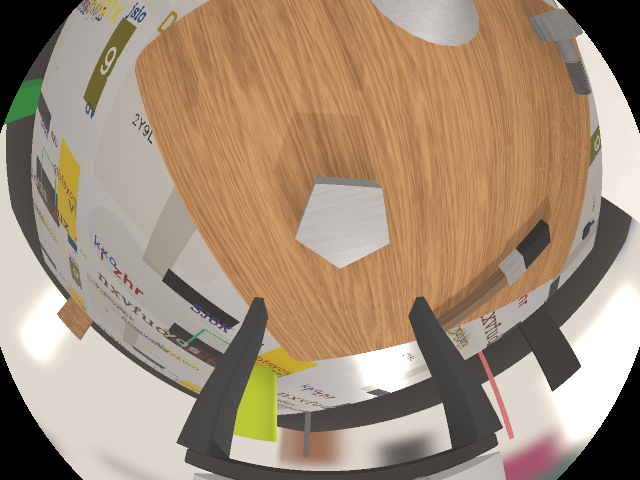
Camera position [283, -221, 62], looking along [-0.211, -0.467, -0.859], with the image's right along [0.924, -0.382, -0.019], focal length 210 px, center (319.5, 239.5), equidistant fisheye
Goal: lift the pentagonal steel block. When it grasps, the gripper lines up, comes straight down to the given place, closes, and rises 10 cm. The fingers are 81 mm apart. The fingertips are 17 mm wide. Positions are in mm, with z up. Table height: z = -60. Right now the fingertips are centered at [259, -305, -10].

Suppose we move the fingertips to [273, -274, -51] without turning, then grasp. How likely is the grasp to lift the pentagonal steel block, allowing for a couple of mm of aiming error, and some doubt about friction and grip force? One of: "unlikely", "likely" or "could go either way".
likely

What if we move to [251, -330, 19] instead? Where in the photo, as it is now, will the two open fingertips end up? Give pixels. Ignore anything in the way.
[268, 375] and [413, 372]

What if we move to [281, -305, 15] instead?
[296, 342] and [464, 329]

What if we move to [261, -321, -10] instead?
[282, 323] and [416, 320]
